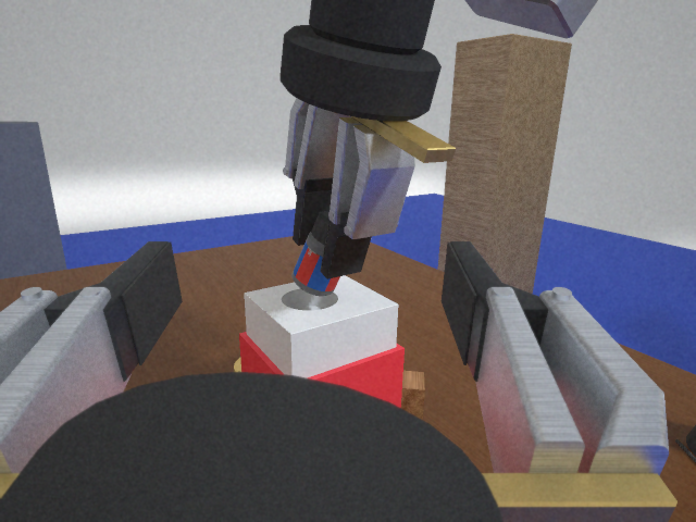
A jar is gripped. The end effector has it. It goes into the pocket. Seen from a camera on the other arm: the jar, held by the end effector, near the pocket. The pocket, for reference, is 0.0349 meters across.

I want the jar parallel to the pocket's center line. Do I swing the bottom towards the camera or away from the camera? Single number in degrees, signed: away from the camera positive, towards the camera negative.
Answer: -7.9
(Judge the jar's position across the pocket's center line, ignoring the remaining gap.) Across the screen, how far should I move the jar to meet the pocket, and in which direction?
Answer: 1 mm to the left
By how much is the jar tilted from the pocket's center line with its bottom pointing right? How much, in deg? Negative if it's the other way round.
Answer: -21.8
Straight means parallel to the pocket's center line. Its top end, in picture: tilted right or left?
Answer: right
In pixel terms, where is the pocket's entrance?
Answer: [309, 298]
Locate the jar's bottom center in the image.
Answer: [311, 284]
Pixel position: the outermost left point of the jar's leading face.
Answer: [293, 278]
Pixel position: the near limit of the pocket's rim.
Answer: [310, 310]
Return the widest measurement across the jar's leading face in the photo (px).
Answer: 38
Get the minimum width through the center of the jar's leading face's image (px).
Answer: 17
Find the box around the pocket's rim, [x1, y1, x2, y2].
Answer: [281, 287, 338, 310]
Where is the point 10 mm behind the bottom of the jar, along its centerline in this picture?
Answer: [317, 271]
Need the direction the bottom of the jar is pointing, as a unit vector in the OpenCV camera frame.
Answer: [-0.39, 0.84, 0.38]
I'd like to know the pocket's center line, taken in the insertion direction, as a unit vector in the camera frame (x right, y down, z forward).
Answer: [-0.02, 0.95, 0.32]
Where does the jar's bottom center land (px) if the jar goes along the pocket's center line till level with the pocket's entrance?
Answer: [312, 297]
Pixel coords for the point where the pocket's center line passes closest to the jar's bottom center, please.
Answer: [309, 286]
